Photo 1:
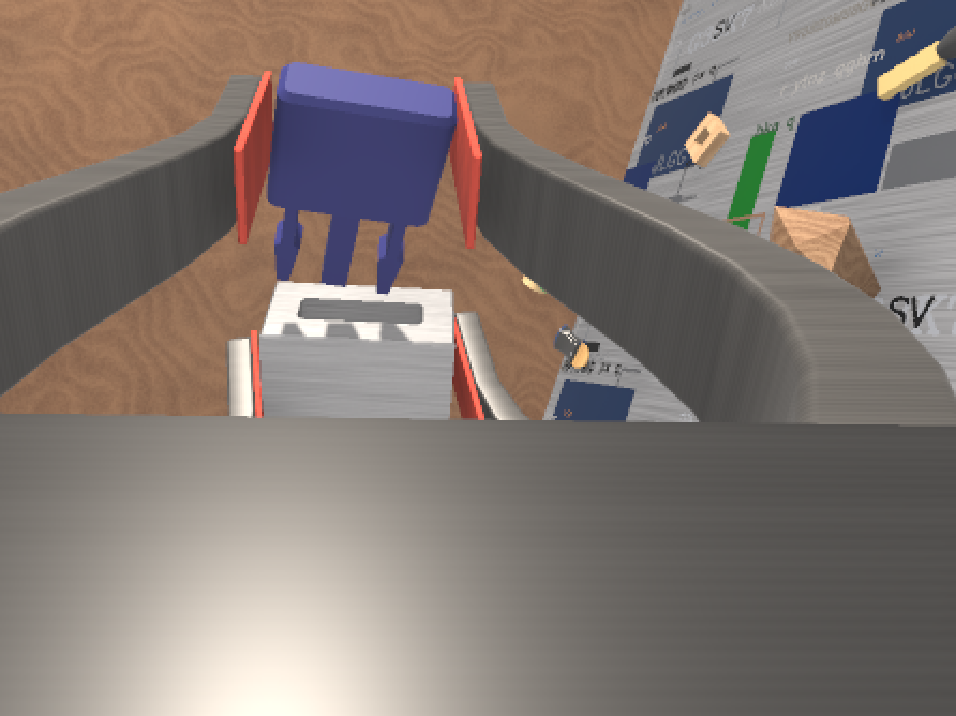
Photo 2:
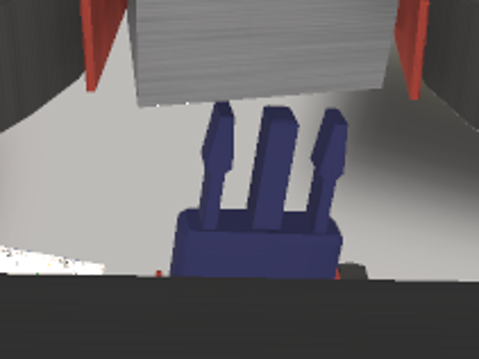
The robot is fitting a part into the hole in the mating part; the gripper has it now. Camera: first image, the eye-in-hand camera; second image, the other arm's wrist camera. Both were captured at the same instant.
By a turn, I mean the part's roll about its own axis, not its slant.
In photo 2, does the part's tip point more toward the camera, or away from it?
toward

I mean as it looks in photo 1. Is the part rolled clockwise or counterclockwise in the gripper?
clockwise
